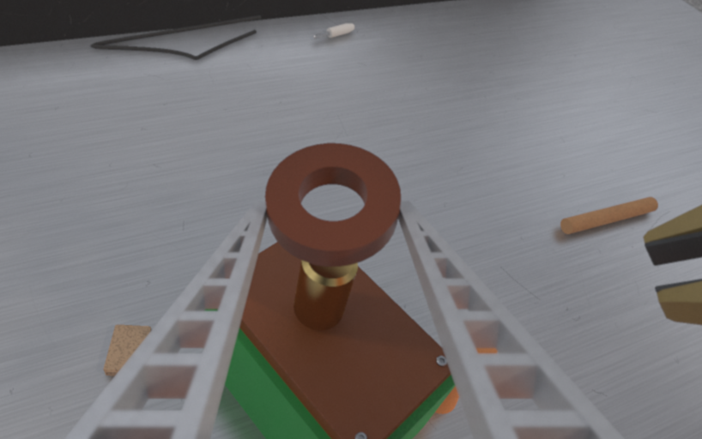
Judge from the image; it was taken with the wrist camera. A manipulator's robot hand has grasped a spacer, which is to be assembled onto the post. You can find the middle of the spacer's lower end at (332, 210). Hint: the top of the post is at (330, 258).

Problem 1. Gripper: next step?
Tilt the spacer's rear end 6.6 degrees to the right and 5.1 degrees further from the camera, pivoting on its leading end. Shift the spacer 3 mm to the right and 1 mm further from the camera. Then guide it straight on.
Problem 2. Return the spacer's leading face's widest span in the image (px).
130 px
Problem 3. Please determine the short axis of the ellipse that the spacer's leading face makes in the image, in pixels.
105 px
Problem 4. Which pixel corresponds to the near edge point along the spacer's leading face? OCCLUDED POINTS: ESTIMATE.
(319, 266)
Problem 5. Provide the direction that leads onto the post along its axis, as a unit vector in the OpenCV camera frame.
[-0.13, 0.67, 0.73]
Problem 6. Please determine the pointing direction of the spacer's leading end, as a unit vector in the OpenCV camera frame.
[0.00, 0.63, 0.78]
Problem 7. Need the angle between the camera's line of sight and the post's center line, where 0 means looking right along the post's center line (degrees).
35.4 degrees
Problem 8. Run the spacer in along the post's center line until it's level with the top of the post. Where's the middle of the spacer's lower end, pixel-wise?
(321, 258)
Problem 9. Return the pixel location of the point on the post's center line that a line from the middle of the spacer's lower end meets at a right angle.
(342, 210)
